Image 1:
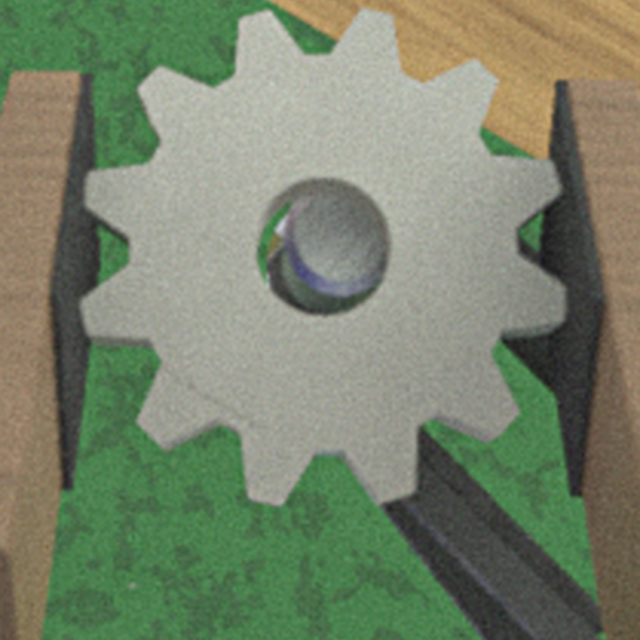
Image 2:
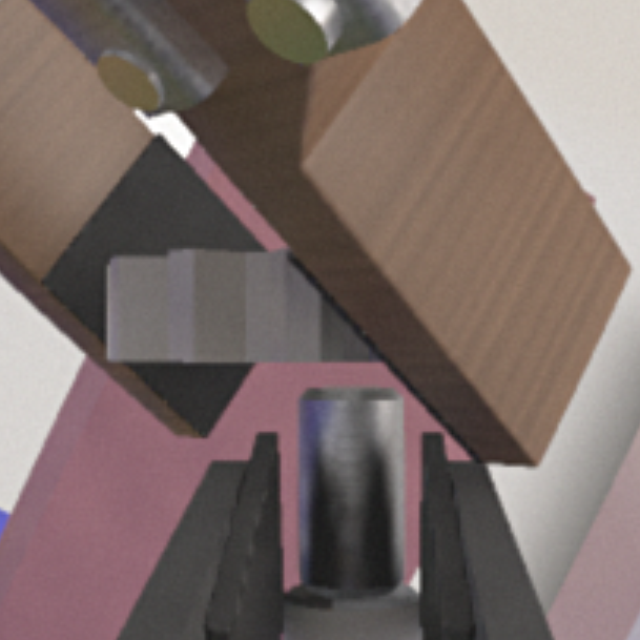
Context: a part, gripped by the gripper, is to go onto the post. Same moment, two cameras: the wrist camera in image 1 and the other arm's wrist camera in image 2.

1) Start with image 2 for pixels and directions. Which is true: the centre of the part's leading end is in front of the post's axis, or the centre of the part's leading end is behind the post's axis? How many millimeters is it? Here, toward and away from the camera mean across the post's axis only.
In front, 0.3 mm
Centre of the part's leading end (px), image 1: x=320, y=260
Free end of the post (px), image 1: x=341, y=234
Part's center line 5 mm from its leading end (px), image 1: x=322, y=252
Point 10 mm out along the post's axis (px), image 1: x=345, y=216
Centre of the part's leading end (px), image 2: x=317, y=361
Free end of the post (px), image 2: x=350, y=387
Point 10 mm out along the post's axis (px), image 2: x=350, y=278
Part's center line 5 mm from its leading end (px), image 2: x=317, y=306
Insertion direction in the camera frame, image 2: [0.00, 0.99, -0.11]
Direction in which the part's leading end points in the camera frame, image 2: [0.00, 0.99, -0.11]
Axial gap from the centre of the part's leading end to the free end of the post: 2.4 mm
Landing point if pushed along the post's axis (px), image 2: x=317, y=387
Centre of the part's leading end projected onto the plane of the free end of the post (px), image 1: x=320, y=264
